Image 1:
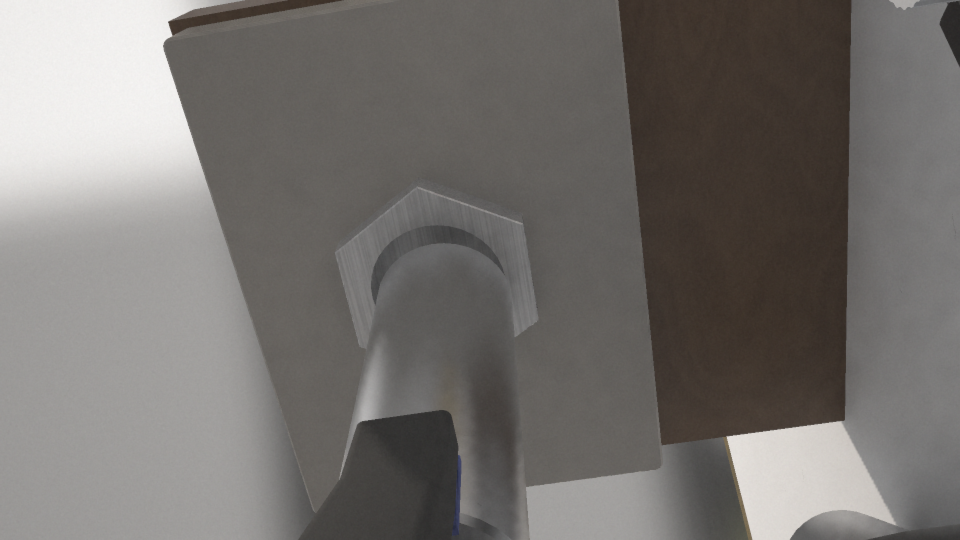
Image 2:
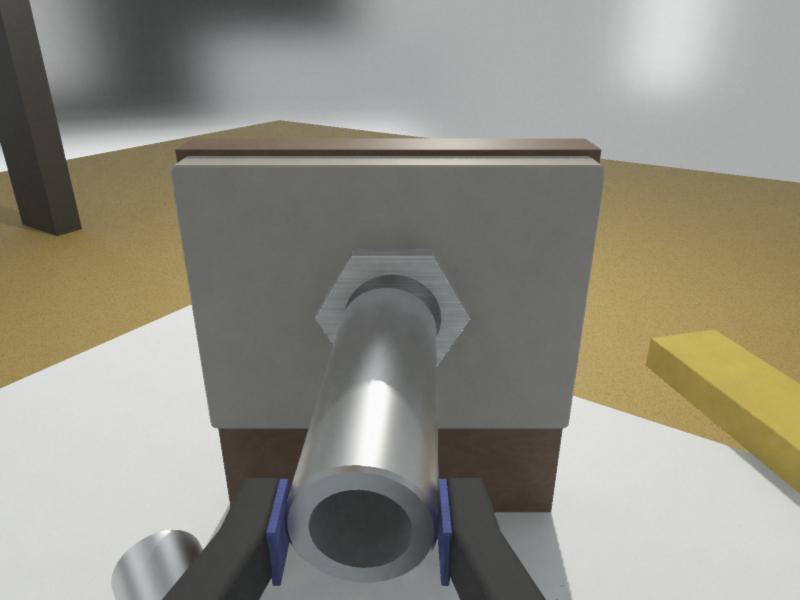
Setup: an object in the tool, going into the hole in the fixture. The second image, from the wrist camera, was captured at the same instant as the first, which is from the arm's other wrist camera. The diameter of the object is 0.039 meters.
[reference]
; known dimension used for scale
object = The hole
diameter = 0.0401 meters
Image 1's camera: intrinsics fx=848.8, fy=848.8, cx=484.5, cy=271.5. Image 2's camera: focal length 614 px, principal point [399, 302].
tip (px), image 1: [444, 303]
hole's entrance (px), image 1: [438, 287]
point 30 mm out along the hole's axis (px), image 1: [432, 338]
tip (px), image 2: [388, 332]
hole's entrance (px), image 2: [392, 319]
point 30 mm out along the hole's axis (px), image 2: [391, 356]
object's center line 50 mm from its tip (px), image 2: [378, 403]
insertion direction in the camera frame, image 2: [0.00, -0.43, 0.90]
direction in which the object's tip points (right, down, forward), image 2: [0.05, -0.43, 0.90]
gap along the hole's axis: 7.4 mm
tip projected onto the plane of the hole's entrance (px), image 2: [388, 323]
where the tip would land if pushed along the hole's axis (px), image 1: [446, 292]
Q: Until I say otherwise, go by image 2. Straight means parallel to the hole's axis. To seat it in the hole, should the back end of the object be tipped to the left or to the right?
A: right
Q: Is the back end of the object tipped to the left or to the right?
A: left
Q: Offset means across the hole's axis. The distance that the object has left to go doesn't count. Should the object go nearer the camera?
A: Yes
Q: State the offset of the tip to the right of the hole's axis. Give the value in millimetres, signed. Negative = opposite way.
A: -1.7
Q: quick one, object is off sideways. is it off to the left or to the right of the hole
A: to the left
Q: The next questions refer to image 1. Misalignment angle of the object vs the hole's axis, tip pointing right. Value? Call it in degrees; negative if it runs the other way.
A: -0.8
